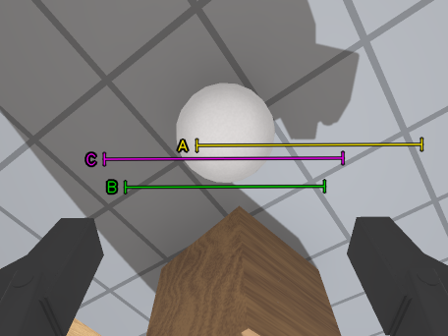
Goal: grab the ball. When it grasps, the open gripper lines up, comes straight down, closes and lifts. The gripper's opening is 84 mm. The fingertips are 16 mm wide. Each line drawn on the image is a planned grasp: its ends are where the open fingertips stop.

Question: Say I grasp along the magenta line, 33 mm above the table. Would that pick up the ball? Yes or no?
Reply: No
